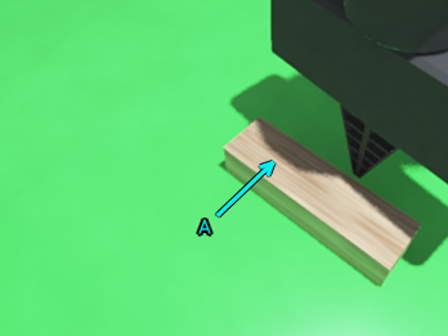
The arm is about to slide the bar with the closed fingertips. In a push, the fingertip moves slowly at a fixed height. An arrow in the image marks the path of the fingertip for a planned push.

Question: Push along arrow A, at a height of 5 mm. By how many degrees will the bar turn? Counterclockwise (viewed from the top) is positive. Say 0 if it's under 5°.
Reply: -23
